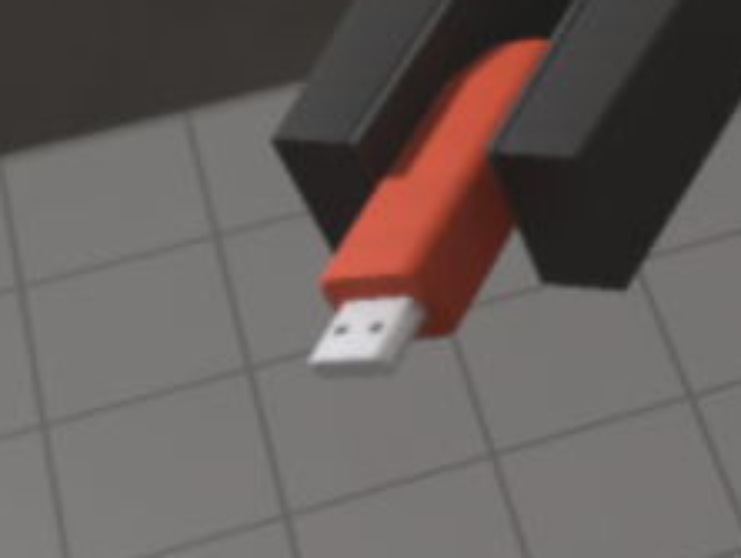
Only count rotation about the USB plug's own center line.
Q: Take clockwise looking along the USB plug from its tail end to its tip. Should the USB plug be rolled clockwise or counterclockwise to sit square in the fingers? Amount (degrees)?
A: counterclockwise, 10.8°
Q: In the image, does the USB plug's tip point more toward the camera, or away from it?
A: toward
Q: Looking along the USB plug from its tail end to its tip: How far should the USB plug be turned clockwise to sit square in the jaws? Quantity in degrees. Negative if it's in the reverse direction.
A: -10.8
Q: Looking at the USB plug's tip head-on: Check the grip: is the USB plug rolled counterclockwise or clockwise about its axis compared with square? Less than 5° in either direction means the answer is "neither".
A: counterclockwise
